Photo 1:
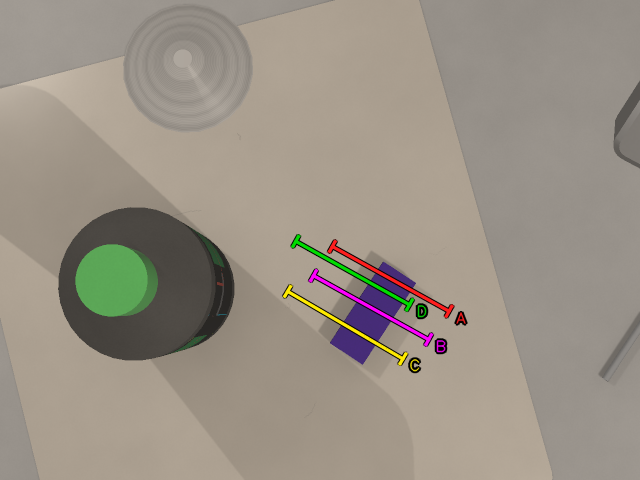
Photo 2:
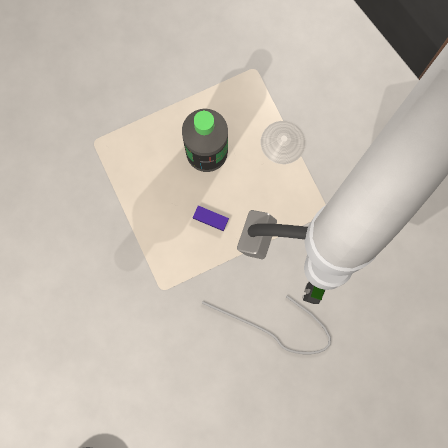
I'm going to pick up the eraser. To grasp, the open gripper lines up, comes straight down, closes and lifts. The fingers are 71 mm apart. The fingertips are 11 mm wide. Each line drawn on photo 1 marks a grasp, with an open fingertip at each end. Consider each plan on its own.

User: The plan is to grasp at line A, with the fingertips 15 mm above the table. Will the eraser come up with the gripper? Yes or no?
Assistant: No

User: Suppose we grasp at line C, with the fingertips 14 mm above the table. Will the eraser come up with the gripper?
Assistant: No
